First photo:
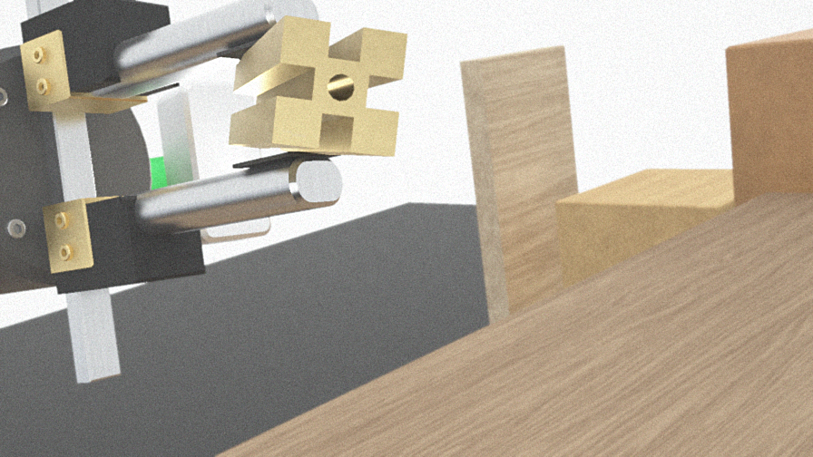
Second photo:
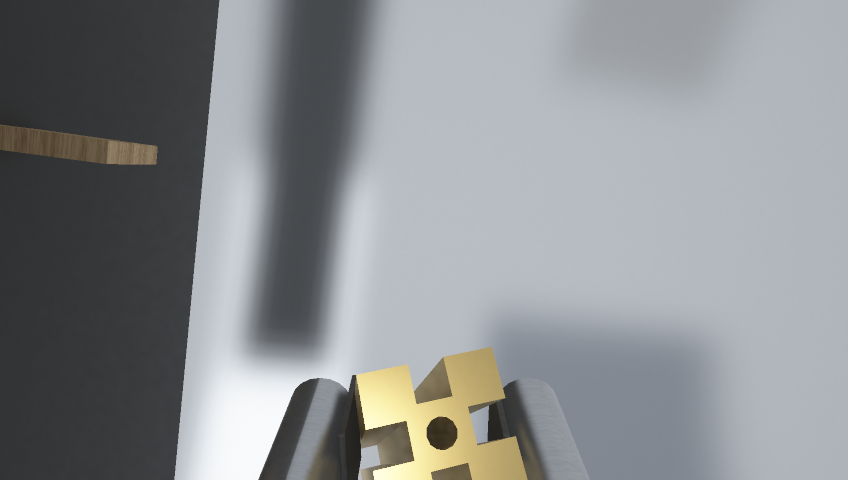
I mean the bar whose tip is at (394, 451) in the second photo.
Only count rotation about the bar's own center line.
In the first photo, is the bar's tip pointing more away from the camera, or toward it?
toward

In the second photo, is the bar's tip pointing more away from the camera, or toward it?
away

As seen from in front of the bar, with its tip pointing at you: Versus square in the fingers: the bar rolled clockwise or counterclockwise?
clockwise

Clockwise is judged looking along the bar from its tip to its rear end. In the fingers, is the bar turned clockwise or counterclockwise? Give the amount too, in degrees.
12.8° clockwise
